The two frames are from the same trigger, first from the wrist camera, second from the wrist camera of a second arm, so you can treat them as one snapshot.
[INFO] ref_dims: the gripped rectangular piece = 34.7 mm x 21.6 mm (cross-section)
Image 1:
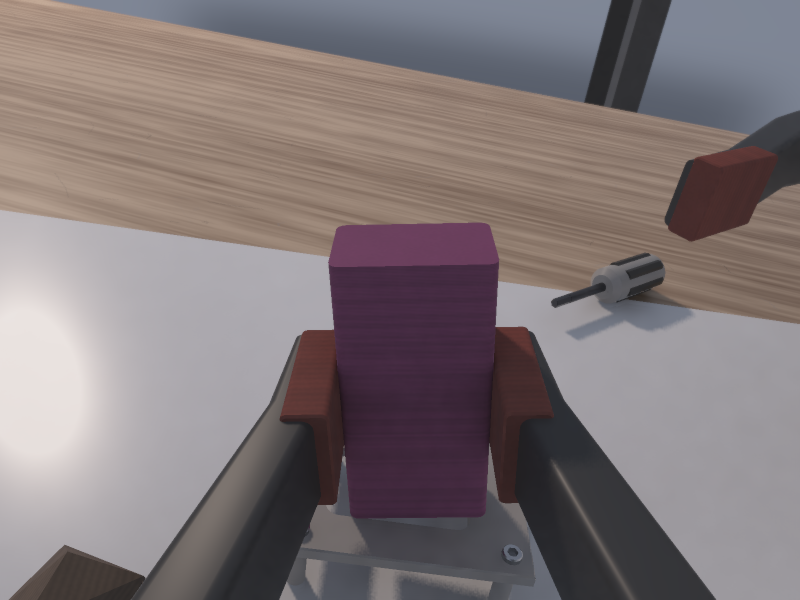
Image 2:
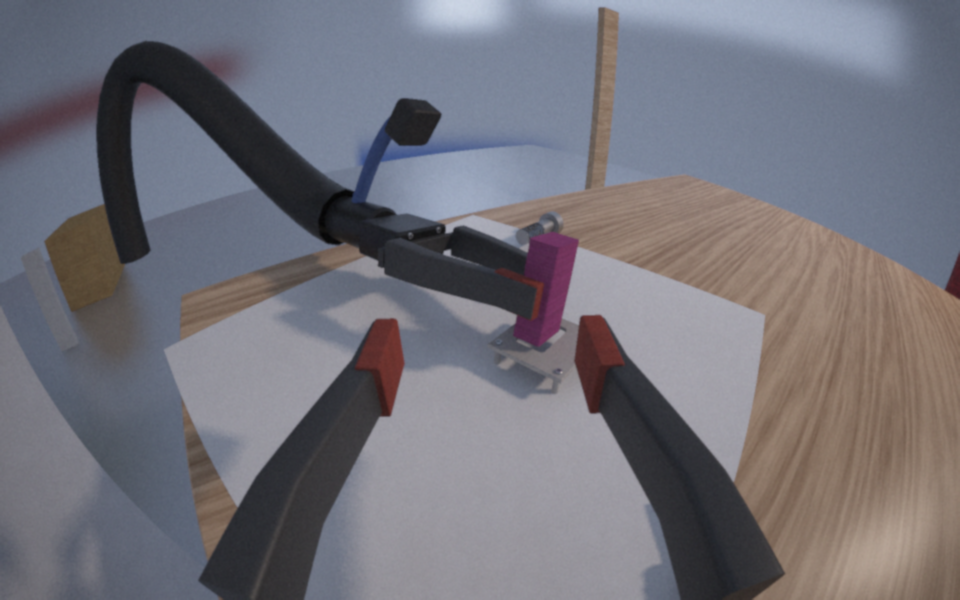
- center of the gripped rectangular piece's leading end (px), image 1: (417, 486)
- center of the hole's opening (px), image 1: (399, 486)
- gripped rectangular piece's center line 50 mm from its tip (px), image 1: (414, 326)
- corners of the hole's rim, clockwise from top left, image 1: (336, 446), (466, 462), (470, 531), (323, 513)
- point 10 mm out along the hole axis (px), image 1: (404, 459)
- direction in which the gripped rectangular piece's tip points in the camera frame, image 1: [0.03, 0.87, 0.49]
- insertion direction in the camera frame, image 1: [-0.13, 0.86, 0.50]
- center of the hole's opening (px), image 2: (541, 334)
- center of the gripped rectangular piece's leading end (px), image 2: (536, 333)
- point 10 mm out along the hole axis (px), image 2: (543, 323)
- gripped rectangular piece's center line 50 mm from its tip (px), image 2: (549, 268)
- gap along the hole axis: 2.9 mm
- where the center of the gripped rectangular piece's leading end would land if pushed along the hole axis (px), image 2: (536, 336)
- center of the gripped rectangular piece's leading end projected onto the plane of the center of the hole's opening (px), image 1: (415, 494)
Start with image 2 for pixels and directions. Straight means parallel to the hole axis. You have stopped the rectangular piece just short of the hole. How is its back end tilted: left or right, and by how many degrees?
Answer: Right, 4°
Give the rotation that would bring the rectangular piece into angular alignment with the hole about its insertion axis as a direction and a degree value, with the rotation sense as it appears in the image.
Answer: clockwise 2 deg
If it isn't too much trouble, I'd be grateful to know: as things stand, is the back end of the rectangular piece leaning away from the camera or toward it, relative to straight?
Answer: Away
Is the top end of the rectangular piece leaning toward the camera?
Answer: No
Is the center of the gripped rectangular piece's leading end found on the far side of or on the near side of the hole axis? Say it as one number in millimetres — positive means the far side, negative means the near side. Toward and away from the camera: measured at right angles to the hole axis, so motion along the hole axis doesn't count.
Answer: -3.0
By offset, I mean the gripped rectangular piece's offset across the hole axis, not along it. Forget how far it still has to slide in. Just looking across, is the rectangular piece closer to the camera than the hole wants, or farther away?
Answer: closer
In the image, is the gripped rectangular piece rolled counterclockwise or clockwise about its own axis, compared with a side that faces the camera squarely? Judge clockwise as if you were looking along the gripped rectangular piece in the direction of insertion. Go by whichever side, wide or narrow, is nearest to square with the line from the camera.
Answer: clockwise
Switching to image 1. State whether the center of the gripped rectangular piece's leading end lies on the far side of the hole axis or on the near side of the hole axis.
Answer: near side
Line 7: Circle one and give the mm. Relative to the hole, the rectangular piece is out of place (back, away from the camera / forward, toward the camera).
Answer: Forward, toward the camera, 1.6 mm
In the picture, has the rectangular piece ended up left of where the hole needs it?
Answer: No
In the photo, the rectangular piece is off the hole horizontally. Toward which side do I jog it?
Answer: The left side
